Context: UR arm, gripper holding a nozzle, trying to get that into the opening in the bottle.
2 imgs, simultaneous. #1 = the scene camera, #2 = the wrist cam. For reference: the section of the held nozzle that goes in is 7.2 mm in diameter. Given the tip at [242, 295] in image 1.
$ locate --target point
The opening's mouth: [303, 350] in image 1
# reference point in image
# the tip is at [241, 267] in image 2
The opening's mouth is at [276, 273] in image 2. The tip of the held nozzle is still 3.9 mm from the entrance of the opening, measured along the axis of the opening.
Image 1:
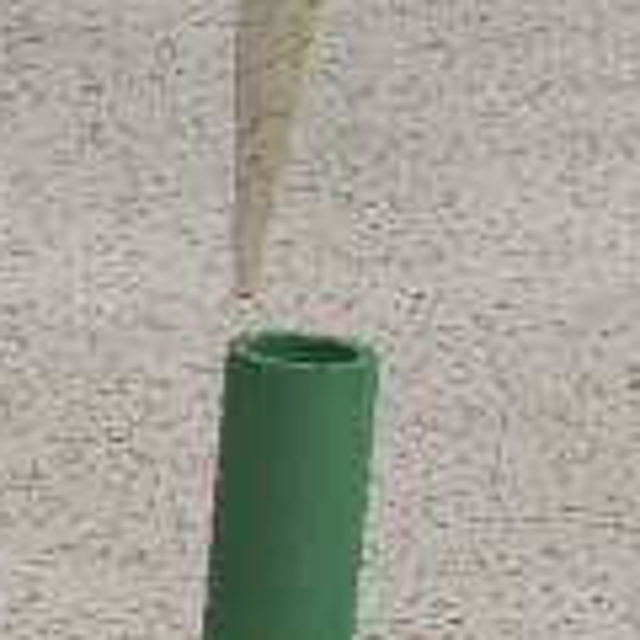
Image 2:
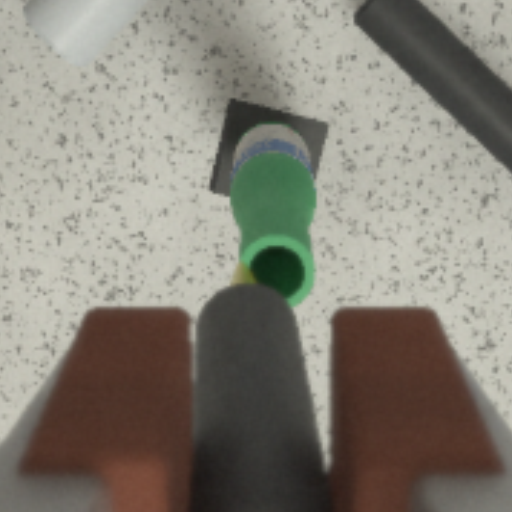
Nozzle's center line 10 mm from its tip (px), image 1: [260, 149]
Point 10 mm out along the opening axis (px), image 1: [316, 205]
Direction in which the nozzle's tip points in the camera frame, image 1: [-0.12, 0.97, 0.21]
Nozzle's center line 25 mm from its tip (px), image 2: [246, 323]
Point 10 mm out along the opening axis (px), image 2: [277, 292]
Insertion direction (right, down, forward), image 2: [0.00, -0.24, 0.97]
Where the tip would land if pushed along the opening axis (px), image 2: [242, 260]
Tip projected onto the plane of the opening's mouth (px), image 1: [237, 352]

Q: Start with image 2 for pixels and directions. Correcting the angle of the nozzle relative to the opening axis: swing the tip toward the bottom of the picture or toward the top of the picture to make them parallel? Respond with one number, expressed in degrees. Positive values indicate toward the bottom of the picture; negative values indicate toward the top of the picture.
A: +1

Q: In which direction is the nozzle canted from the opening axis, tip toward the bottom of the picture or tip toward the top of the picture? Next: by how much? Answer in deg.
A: 1° up

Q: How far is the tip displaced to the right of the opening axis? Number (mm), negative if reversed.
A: -4.6

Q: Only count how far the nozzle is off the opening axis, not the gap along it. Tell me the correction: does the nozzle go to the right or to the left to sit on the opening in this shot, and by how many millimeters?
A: To the right, 4.6 millimeters

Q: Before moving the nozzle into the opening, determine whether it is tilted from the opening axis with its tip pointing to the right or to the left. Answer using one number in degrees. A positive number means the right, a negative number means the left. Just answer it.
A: -2

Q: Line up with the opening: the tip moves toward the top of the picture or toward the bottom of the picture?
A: Down

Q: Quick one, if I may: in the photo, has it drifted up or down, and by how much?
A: Up, 1.8 mm
